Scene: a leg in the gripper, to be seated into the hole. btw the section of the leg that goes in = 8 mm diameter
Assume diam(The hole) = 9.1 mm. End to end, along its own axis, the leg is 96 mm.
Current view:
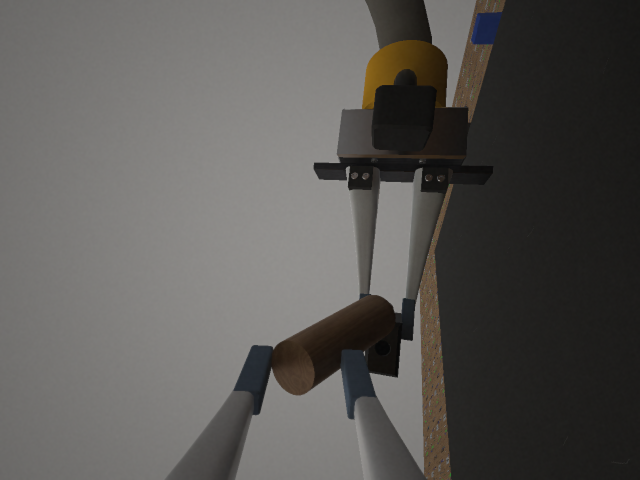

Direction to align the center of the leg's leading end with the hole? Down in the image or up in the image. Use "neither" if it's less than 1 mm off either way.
Down
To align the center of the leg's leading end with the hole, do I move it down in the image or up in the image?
Down
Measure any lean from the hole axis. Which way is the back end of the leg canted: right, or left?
It's canted left.
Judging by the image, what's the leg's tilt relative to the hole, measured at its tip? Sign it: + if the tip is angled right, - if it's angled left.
19°
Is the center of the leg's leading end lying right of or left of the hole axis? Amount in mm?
Right, 3.2 mm
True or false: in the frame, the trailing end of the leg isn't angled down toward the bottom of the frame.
False
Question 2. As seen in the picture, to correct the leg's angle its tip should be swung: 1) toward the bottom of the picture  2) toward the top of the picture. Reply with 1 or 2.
1
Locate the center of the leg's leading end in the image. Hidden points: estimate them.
(387, 308)
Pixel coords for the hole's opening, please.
(382, 348)
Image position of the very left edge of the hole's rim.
(375, 347)
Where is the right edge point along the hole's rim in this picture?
(390, 348)
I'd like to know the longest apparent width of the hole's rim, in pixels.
15 px
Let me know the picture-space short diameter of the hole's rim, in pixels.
14 px
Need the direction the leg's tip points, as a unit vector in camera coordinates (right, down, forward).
[0.54, -0.04, 0.84]
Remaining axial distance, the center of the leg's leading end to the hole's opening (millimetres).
4.4 mm
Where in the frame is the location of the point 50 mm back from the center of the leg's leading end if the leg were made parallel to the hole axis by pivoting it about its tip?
(385, 329)
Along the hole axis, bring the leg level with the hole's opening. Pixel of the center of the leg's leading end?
(387, 306)
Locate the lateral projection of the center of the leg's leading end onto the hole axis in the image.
(382, 350)
